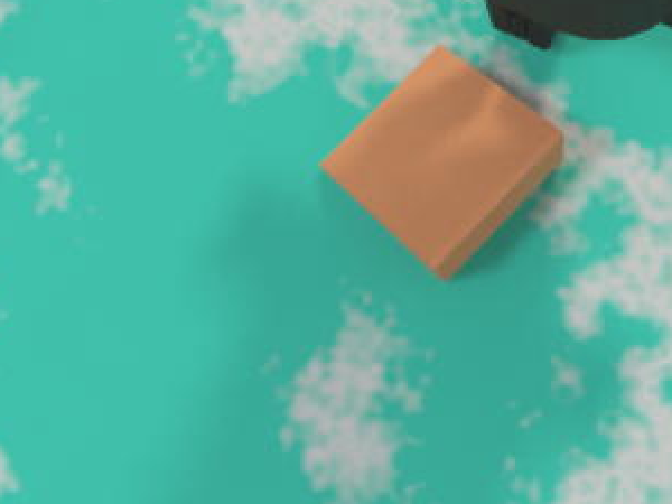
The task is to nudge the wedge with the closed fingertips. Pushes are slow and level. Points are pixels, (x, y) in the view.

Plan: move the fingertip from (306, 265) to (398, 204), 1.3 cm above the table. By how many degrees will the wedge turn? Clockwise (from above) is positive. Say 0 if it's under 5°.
0
